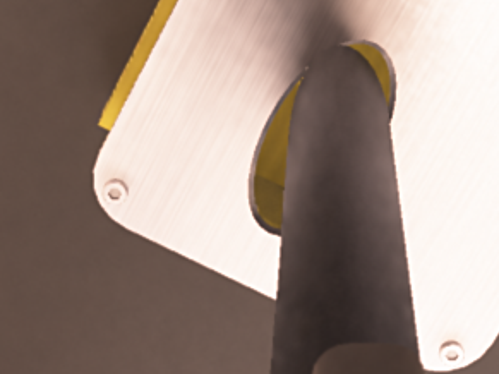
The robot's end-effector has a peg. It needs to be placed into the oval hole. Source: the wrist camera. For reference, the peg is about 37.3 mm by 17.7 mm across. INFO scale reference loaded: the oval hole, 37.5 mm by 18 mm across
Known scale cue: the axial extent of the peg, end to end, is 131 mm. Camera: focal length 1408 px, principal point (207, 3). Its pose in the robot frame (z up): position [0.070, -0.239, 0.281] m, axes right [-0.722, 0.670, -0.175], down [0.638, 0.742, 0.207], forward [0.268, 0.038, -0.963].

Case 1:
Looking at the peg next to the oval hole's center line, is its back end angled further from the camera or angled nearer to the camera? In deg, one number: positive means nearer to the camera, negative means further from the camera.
1

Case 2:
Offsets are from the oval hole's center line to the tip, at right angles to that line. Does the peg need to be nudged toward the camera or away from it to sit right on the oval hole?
Toward it

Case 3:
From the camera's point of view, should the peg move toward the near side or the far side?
Toward the near side.

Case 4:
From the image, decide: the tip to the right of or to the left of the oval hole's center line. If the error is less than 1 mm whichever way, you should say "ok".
right

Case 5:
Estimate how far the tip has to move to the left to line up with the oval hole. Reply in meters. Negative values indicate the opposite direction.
0.003

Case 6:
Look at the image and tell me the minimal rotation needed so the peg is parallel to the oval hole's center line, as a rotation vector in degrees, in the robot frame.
[-2, -1, 0]

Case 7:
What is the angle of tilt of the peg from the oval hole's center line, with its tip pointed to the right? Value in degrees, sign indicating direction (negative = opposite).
2

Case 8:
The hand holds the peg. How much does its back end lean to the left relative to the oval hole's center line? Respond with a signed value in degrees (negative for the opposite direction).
2

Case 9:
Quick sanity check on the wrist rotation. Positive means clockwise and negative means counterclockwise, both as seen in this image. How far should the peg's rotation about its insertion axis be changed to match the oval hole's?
27°

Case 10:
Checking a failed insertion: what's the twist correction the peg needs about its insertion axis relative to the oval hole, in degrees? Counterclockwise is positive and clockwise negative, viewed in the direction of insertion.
-27°

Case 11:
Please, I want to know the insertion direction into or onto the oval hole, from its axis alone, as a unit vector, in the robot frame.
[0.05, -0.13, -0.99]

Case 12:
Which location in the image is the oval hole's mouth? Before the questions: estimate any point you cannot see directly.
(321, 140)

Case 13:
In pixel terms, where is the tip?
(339, 148)

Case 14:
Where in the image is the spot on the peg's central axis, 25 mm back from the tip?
(341, 205)

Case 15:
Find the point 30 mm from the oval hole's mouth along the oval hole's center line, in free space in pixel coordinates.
(327, 212)

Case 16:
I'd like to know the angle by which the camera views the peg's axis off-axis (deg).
20

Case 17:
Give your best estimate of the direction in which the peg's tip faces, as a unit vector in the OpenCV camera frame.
[0.08, -0.25, 0.96]

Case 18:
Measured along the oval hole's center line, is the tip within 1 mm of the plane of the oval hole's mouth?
yes

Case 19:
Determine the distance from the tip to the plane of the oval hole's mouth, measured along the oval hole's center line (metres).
0.001

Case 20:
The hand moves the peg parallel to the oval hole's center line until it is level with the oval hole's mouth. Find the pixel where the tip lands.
(339, 147)

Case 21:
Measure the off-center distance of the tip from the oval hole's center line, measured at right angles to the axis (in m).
0.003
